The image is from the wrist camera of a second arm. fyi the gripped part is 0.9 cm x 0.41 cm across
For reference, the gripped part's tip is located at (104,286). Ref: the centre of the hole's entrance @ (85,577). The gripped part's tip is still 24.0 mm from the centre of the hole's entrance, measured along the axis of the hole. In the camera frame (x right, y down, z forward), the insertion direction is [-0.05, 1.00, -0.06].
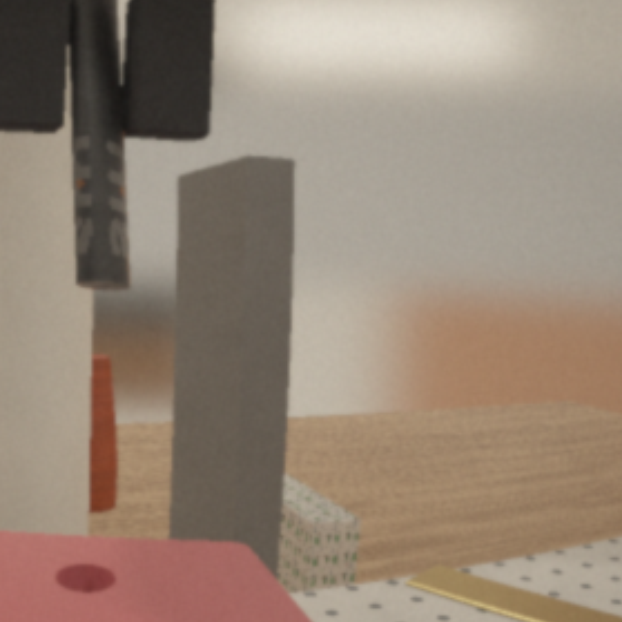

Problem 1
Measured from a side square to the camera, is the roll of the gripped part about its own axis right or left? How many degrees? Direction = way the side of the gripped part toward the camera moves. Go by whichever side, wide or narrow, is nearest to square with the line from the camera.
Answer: left, 21 degrees
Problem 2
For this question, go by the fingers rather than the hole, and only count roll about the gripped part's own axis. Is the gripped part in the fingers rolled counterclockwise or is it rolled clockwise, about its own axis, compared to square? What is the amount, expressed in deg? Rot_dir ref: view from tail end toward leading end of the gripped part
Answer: clockwise, 29 degrees
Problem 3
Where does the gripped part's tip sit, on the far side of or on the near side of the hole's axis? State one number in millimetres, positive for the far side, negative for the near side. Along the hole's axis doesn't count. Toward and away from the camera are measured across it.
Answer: 13.2
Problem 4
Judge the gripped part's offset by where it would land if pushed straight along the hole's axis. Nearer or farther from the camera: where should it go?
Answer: nearer
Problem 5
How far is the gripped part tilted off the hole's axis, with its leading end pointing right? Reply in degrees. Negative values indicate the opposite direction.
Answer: 5
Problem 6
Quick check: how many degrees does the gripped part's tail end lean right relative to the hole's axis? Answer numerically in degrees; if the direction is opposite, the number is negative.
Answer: -5
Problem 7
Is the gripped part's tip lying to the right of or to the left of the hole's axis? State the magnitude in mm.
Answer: right, 0.3 mm
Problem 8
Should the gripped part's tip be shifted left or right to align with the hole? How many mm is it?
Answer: left, 0.3 mm
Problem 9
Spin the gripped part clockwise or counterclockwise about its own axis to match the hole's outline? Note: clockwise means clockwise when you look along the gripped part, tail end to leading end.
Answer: counterclockwise
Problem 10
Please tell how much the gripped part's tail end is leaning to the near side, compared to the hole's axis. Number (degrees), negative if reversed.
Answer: 0
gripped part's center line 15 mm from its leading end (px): (98,130)
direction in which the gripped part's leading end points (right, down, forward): [0.04, 1.00, -0.05]
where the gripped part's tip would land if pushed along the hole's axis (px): (90,544)
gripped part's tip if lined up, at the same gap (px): (101,266)
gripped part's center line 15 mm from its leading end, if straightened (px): (112,130)
